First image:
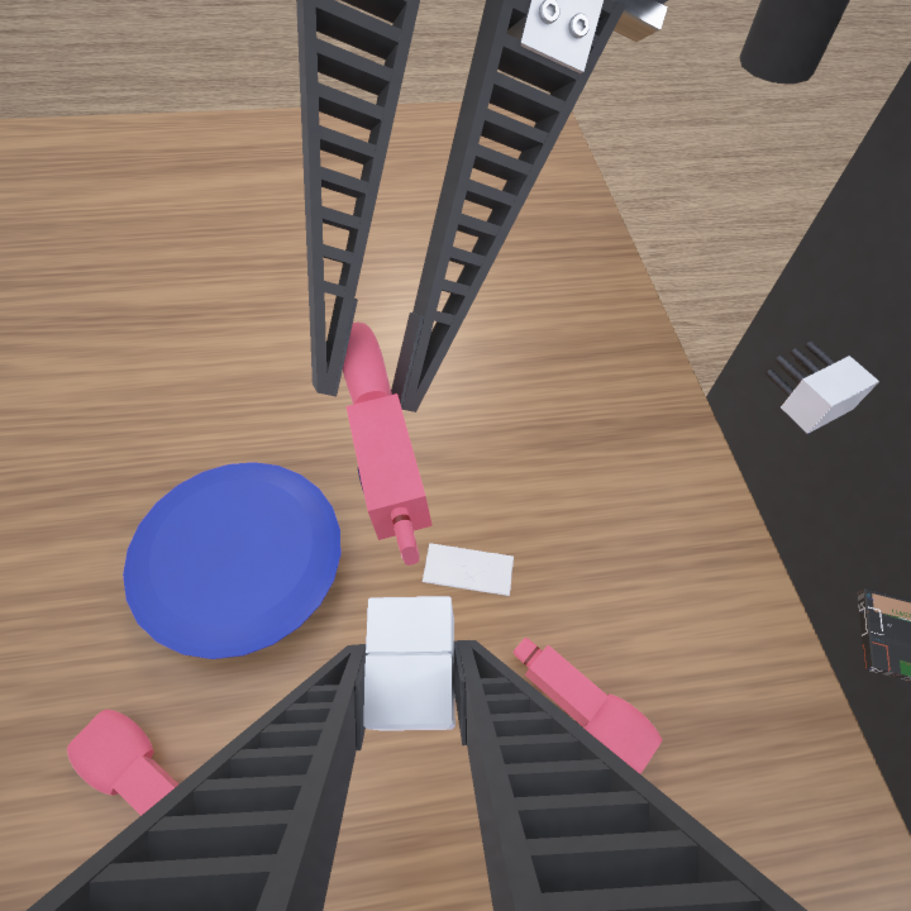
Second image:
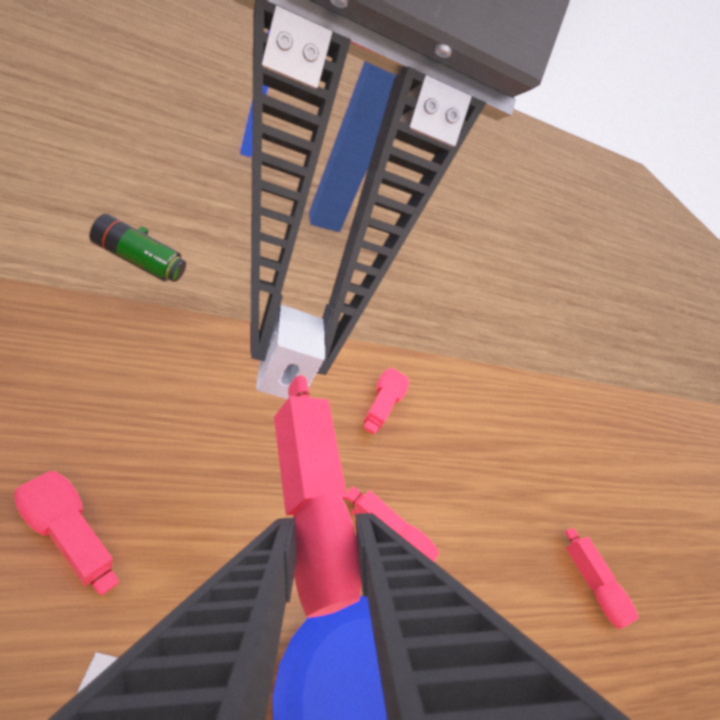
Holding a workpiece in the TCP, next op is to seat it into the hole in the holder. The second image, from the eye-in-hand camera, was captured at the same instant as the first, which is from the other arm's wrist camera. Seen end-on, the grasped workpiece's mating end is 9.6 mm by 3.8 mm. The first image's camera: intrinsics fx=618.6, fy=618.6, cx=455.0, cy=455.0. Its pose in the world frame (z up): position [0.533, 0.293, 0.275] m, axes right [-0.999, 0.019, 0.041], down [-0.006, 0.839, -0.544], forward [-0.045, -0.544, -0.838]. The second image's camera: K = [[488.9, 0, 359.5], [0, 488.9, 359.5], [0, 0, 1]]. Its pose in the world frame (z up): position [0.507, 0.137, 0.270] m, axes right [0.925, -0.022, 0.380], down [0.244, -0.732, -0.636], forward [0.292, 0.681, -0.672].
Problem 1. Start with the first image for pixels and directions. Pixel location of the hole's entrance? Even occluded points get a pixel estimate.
(414, 607)
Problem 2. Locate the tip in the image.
(410, 556)
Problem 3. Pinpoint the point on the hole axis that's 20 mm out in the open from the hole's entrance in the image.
(415, 519)
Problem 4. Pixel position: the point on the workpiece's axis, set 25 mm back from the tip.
(388, 464)
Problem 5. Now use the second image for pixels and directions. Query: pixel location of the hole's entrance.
(289, 375)
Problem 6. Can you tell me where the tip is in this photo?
(296, 382)
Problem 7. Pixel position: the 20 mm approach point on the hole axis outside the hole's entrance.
(287, 417)
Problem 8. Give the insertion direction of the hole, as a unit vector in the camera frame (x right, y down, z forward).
[-0.08, -0.63, 0.77]
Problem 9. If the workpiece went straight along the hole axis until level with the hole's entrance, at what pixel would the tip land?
(297, 362)
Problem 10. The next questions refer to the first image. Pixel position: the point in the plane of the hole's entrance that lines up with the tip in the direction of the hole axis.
(409, 601)
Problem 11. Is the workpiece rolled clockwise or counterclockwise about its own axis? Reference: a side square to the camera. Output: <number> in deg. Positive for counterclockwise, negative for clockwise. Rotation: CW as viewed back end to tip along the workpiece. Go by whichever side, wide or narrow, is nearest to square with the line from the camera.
-1
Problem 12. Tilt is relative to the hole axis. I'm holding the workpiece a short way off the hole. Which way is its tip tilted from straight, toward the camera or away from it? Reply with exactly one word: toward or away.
toward
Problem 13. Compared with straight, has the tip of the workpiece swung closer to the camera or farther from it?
closer
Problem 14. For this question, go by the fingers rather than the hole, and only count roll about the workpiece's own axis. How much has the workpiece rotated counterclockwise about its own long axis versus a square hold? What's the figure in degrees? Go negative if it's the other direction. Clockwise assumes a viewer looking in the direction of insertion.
-28
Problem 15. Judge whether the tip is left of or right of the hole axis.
left
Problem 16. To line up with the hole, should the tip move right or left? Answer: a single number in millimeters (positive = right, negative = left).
1.0
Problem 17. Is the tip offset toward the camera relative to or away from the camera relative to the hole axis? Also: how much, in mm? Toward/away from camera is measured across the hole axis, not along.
6.1 mm toward
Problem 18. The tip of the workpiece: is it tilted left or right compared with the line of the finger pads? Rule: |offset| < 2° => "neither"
right
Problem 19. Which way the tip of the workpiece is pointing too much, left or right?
It points too much to the right.
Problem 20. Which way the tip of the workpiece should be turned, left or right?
It should be turned to the left.
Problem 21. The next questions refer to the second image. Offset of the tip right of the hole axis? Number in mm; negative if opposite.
2.4
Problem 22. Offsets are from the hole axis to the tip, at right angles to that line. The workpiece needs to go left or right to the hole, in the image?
Left
